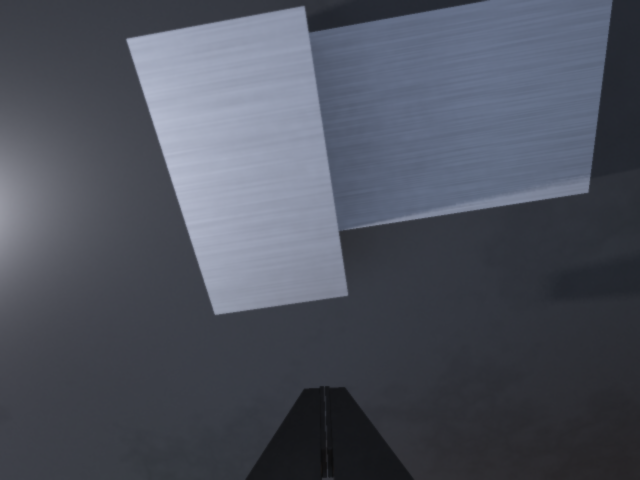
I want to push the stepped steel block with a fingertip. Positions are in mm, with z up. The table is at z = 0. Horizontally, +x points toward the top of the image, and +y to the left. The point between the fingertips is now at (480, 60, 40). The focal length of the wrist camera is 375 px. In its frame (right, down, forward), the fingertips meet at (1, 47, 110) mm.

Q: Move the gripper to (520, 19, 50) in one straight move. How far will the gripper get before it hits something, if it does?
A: All the way
